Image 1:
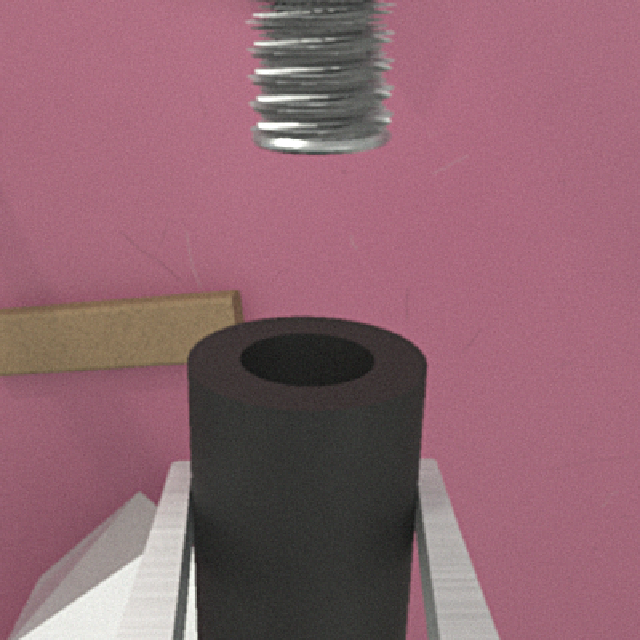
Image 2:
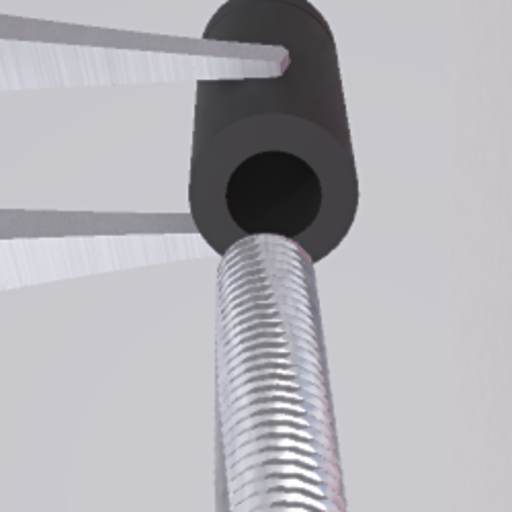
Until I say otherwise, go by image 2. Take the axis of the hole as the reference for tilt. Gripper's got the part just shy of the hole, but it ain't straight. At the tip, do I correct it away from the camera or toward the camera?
Toward
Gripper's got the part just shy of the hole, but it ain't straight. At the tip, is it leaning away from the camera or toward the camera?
Away
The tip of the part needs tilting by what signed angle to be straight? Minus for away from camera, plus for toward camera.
+2°
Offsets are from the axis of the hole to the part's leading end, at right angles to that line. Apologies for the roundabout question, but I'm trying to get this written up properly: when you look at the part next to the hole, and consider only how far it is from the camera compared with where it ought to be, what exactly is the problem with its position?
It's too far from the camera
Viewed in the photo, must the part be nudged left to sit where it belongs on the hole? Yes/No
No
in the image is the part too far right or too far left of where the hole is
too far left
